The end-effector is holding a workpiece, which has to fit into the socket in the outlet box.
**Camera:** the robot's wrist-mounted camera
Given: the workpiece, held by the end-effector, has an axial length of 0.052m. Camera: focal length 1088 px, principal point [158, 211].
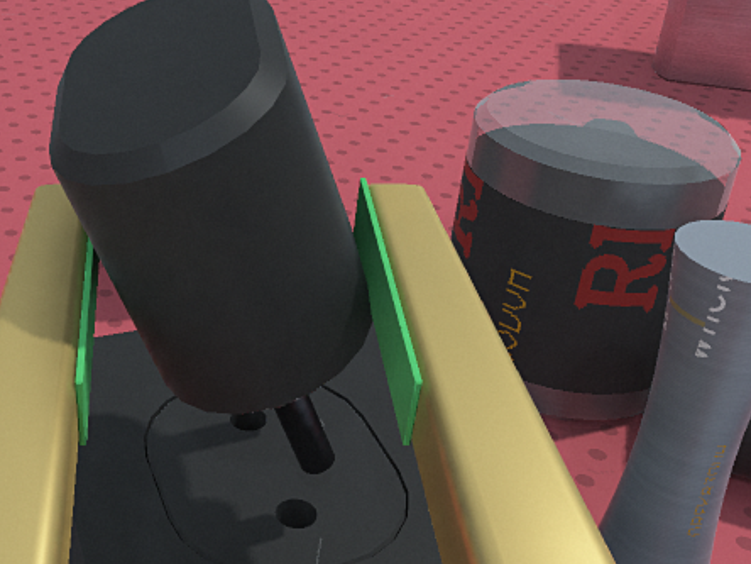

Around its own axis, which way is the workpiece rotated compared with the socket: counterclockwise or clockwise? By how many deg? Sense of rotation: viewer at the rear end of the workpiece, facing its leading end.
14 degrees clockwise

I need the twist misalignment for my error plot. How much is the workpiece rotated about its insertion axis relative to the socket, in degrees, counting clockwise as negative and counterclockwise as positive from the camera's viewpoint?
-14°

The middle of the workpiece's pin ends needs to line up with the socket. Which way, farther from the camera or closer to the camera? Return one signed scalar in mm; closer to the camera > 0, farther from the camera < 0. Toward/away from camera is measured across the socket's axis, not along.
0.8

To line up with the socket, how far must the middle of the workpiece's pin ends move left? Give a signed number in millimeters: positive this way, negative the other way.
4.5

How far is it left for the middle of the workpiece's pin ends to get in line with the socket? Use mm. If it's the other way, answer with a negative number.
4.5

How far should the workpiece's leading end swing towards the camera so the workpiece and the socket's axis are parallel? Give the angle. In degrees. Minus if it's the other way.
8

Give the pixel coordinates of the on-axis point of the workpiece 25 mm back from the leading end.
[243, 259]

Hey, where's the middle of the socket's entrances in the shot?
[270, 463]

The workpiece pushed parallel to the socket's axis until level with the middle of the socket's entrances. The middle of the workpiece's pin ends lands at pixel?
[305, 461]

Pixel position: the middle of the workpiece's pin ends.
[308, 407]

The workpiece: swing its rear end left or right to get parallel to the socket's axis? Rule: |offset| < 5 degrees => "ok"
Right

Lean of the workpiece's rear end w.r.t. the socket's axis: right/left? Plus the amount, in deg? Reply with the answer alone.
19 degrees left

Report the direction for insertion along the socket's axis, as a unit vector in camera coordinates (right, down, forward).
[0.03, 0.88, 0.47]
